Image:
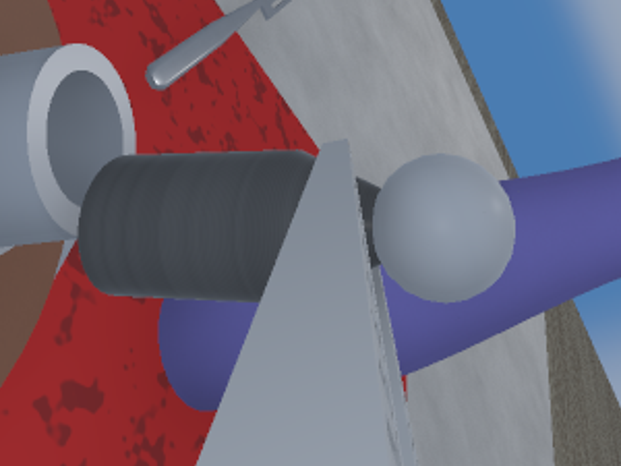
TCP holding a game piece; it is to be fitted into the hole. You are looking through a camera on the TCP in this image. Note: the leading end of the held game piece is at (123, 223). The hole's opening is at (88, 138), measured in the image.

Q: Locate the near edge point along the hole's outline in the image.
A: (46, 138)
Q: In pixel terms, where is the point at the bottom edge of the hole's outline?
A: (92, 208)
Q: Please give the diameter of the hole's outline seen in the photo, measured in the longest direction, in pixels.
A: 138
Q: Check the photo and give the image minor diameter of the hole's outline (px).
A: 77
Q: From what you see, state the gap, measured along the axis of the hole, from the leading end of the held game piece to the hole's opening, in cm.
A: 0.54
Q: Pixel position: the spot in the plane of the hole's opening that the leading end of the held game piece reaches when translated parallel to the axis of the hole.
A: (99, 226)
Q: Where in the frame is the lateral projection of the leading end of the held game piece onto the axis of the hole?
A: (112, 134)
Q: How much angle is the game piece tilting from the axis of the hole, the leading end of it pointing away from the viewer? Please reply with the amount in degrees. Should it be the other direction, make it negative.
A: 9
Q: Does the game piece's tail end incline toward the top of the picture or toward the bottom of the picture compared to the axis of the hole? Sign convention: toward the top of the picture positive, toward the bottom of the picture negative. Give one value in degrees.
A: -5
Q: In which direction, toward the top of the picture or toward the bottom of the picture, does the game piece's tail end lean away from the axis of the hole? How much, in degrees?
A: 5° down
